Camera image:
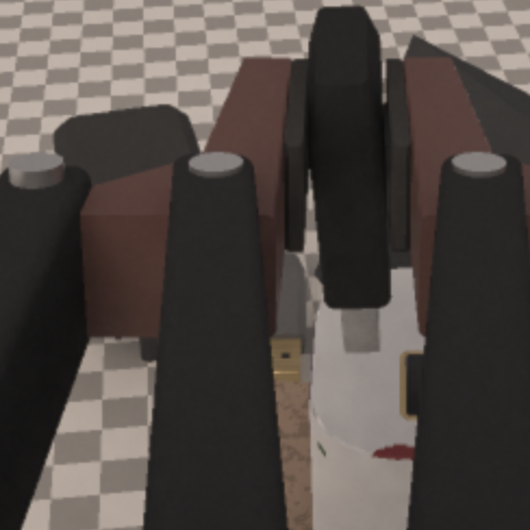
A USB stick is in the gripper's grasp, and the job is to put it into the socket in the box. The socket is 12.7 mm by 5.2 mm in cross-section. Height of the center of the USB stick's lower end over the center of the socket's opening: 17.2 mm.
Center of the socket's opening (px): [425, 384]
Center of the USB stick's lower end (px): [362, 313]
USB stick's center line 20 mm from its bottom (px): [354, 207]
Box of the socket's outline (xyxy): [405, 354, 446, 416]
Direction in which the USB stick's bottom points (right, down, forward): [0.05, 0.70, 0.72]
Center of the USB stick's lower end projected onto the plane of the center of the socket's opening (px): [362, 420]
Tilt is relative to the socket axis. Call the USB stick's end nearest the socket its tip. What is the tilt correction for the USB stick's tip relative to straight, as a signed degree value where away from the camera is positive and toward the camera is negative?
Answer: -16°
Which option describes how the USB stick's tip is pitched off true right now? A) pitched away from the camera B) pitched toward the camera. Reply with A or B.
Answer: A
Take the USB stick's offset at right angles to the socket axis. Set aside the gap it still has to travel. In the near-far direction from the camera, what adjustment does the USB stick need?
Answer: Move it farther from the camera.
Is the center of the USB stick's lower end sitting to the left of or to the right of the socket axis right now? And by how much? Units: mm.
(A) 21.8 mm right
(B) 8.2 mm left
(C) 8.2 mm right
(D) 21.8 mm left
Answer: B
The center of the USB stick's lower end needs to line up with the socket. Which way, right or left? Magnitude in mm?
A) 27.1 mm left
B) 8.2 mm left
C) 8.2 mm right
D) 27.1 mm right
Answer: C
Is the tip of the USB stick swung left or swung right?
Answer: It's swung right.
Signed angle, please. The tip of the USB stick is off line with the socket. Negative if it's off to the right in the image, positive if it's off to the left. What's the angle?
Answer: -2°
